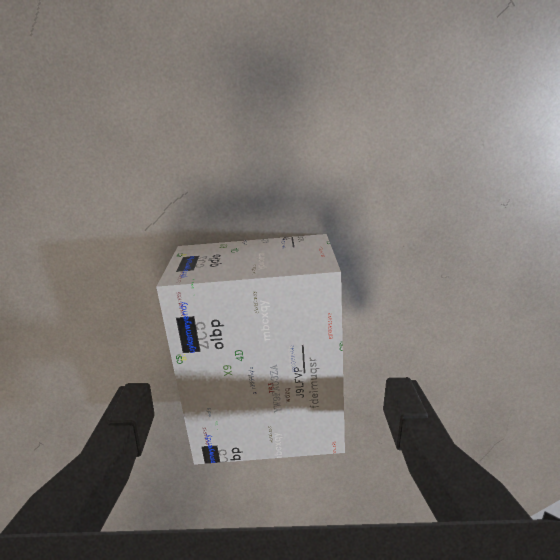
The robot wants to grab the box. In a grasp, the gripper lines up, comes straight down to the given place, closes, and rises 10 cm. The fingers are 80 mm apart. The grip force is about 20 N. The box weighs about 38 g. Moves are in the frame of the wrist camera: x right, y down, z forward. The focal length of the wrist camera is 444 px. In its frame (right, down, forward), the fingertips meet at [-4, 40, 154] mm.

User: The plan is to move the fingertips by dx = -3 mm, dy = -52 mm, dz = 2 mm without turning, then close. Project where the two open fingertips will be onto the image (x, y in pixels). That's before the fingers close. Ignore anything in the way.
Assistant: [145, 247] and [373, 244]

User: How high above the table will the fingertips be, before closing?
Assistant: 13 mm

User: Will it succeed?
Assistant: Yes.
